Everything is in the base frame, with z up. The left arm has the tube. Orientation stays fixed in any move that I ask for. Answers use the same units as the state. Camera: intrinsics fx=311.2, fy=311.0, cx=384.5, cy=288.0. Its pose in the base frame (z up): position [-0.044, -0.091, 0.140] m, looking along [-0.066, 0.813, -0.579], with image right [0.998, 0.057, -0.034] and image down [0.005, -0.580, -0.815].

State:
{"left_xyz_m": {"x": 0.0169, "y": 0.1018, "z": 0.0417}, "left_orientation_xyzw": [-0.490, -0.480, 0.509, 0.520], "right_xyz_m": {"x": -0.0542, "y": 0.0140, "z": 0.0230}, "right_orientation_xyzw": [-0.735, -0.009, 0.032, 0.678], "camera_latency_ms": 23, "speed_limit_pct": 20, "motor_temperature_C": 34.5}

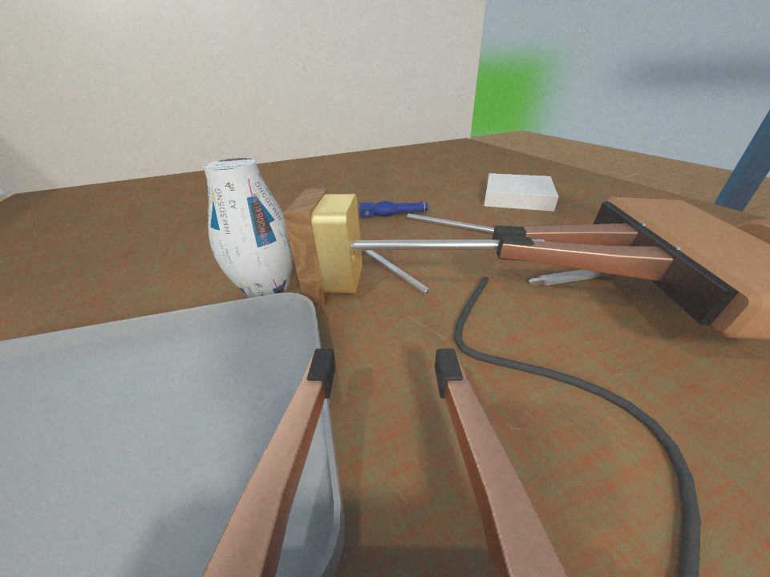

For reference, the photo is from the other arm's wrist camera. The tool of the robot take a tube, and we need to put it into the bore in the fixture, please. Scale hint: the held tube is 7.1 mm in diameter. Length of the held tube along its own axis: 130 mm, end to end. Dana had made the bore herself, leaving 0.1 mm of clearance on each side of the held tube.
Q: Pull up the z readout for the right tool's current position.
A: 0.0230
